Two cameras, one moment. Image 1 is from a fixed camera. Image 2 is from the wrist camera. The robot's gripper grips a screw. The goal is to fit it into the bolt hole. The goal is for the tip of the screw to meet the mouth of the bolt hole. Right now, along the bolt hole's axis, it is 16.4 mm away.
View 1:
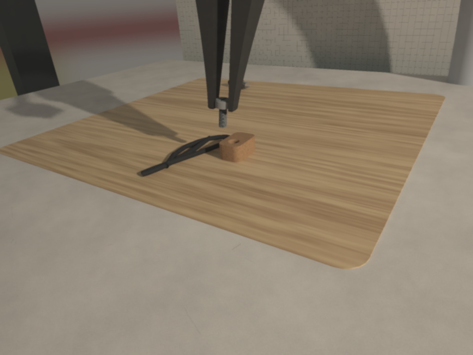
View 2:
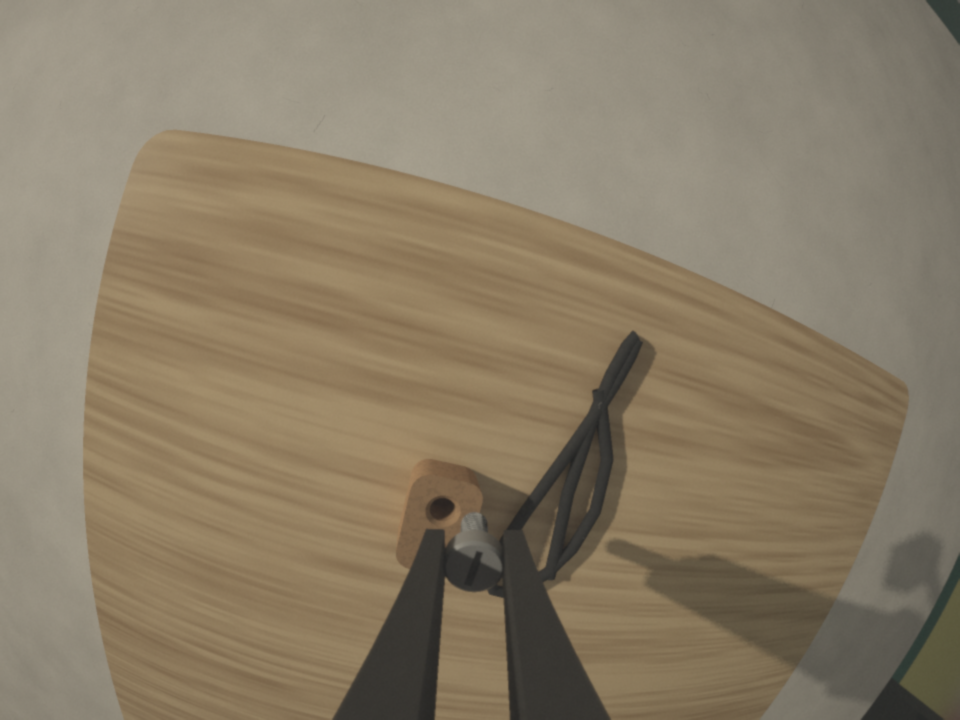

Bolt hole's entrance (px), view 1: (233, 141)
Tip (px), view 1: (222, 126)
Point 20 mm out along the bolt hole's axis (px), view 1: (232, 122)
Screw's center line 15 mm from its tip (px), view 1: (222, 111)
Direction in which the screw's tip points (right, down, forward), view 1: [-0.03, 0.85, 0.52]
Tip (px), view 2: (474, 523)
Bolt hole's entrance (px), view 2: (442, 511)
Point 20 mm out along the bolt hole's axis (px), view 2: (446, 539)
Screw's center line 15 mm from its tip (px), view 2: (474, 546)
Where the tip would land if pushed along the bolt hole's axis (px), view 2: (468, 501)
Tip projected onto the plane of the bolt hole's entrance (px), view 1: (224, 142)
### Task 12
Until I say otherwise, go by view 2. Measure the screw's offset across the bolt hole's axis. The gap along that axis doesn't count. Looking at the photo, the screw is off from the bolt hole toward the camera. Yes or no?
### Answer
Yes
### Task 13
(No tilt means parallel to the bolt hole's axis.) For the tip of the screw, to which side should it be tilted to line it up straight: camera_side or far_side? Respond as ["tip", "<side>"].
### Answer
["tip", "camera_side"]
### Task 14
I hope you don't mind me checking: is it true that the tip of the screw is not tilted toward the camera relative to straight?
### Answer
Yes
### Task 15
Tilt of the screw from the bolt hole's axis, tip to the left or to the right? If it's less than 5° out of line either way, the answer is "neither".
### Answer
Right
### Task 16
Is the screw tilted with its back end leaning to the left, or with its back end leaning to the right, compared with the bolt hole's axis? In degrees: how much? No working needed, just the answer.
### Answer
6.3° left
